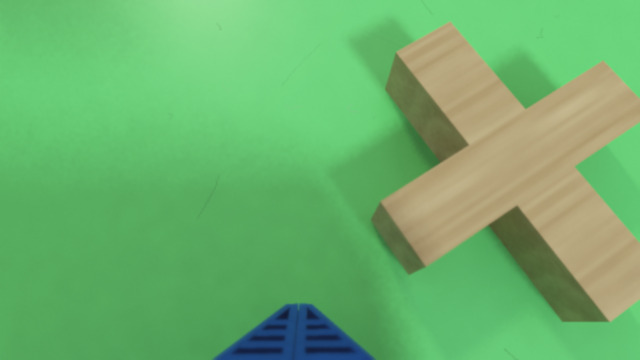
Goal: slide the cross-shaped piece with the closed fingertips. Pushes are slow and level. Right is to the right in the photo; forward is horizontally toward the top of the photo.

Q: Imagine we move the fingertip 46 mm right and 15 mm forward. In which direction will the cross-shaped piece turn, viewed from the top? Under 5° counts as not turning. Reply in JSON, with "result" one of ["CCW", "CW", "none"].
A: {"result": "CCW"}
